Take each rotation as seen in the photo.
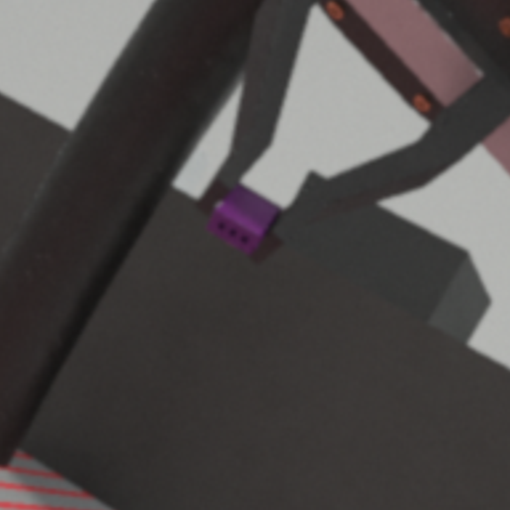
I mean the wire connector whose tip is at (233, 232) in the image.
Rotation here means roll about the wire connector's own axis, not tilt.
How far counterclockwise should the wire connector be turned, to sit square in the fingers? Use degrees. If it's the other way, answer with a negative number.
-15
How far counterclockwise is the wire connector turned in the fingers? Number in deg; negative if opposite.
15
